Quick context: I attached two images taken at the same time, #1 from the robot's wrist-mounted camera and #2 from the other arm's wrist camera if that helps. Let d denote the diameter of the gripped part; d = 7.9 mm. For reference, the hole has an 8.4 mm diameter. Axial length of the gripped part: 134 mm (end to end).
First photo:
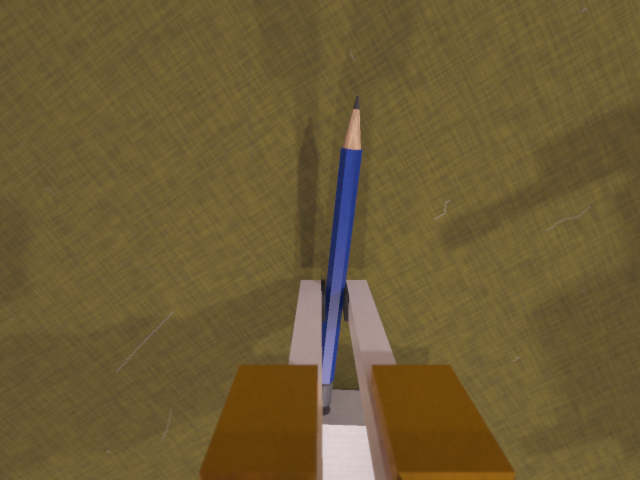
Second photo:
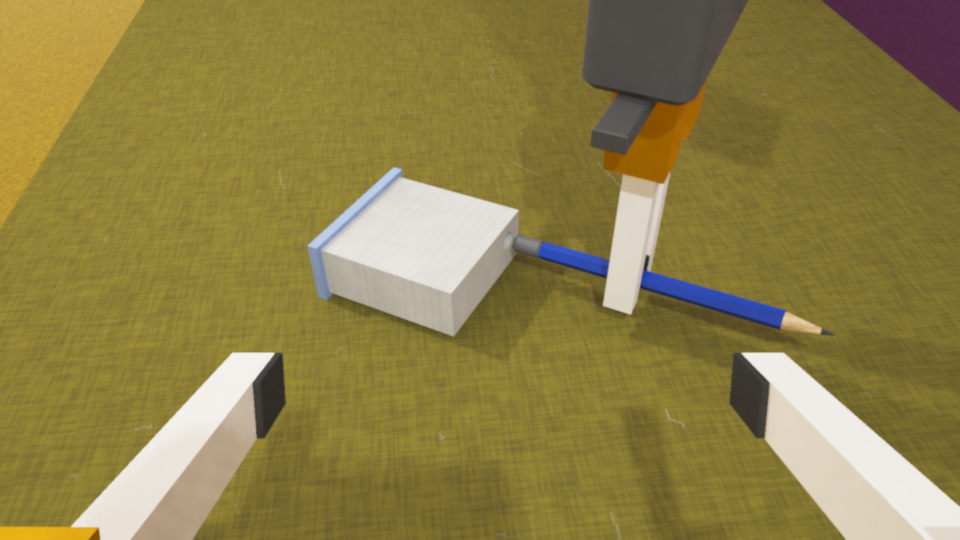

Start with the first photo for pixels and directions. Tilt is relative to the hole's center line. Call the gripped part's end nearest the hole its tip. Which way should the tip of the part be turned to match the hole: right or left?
Right
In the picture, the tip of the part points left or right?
left
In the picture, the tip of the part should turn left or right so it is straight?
right
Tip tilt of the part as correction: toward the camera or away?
As correction, the tip should be tilted 3.2° toward the camera.
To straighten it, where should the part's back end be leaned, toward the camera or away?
It should be leaned away from the camera.
